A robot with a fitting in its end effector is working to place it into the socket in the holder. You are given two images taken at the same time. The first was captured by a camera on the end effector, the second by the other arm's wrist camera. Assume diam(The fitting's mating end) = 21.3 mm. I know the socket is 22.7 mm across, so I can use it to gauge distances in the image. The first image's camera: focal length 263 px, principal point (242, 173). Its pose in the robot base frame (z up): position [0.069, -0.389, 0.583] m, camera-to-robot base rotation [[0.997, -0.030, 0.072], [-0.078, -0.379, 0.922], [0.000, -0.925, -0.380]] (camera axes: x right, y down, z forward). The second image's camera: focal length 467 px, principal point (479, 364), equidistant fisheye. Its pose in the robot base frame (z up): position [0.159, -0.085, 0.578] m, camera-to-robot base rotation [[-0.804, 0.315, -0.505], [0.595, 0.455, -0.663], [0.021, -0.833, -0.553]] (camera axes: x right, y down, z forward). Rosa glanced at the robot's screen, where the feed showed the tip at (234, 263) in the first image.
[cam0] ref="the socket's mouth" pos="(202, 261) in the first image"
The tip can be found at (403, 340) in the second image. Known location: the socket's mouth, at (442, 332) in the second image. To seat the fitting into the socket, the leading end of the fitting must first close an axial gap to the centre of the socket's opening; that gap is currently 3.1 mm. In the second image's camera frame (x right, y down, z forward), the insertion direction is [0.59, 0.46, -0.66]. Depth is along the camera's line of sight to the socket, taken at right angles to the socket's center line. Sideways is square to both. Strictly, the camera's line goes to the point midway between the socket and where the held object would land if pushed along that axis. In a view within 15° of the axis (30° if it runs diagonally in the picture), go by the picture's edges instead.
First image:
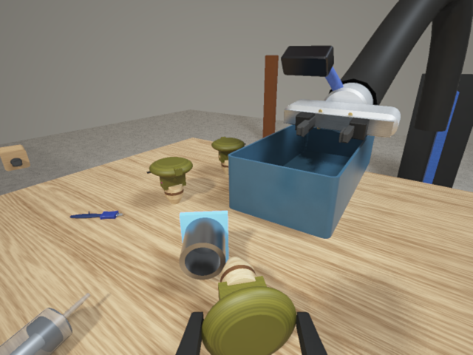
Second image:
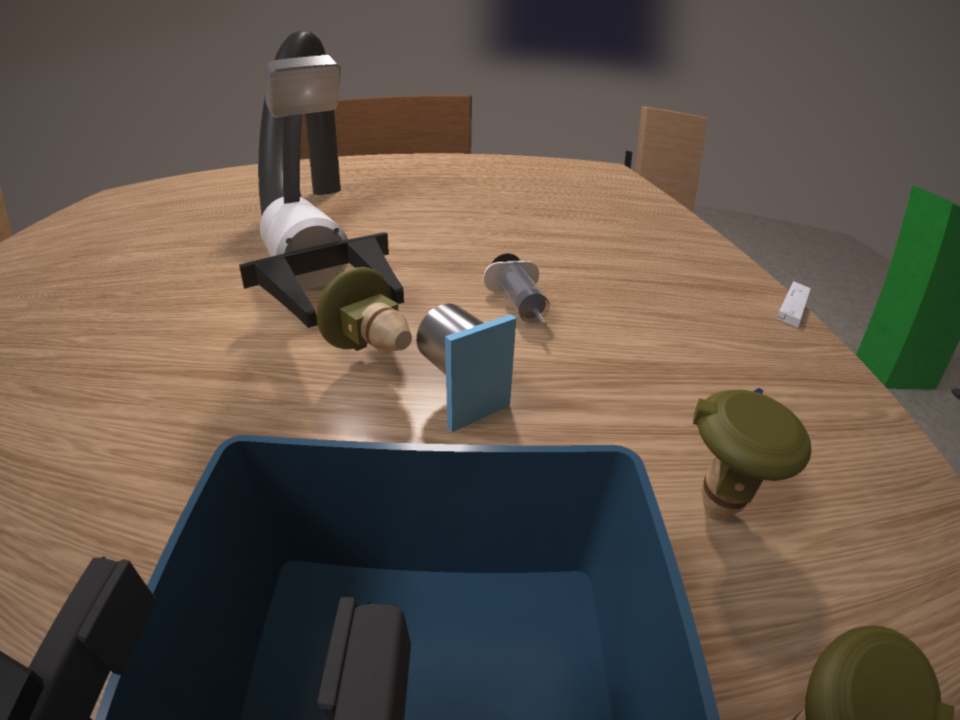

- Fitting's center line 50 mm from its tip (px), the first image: (252, 336)
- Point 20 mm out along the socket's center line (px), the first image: (200, 286)
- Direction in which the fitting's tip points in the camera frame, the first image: [-0.20, -0.37, 0.91]
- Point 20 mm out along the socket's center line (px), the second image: (421, 316)
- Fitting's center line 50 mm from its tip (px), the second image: (350, 306)
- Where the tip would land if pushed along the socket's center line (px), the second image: (406, 343)
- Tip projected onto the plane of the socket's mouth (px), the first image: (233, 259)
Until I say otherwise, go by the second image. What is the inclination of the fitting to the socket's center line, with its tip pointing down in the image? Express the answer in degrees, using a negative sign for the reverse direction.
-5.4
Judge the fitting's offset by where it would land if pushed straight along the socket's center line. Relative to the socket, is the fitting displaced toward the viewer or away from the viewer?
Toward the viewer
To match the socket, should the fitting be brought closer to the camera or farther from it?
Farther
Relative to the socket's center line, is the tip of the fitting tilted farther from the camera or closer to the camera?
Farther
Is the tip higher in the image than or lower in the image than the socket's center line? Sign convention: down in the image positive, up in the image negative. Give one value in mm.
15
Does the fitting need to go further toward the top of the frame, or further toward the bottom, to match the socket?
Further toward the top
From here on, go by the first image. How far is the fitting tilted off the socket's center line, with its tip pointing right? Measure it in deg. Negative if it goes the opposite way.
-7.2
